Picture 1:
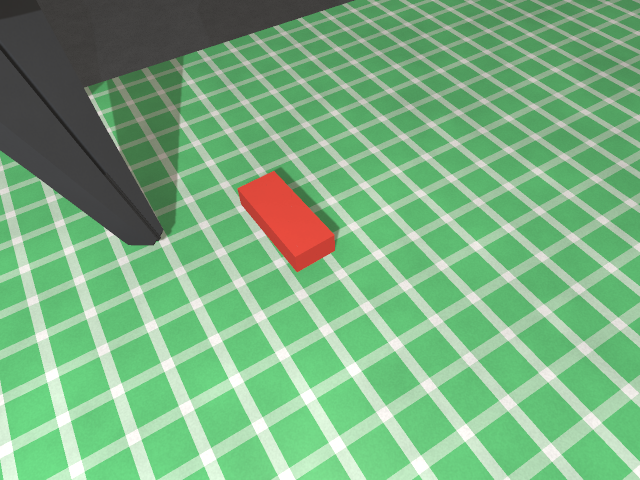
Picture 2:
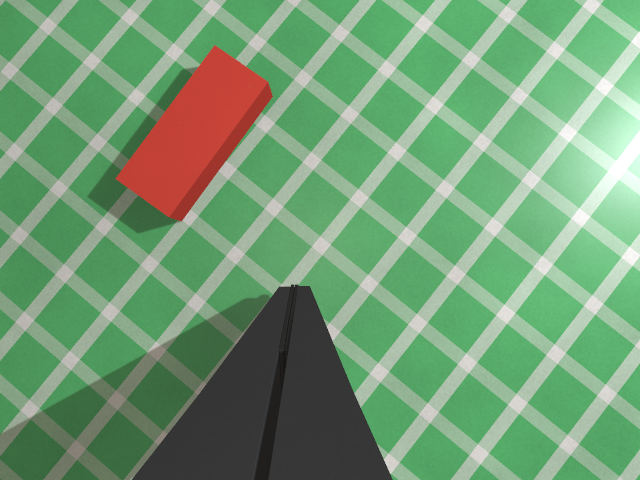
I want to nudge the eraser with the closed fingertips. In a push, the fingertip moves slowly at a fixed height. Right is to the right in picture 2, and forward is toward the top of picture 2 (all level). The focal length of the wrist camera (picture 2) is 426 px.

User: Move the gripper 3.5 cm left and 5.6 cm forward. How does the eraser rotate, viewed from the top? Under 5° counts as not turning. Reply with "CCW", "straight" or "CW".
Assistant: CW

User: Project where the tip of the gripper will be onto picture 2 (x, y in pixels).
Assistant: [187, 135]
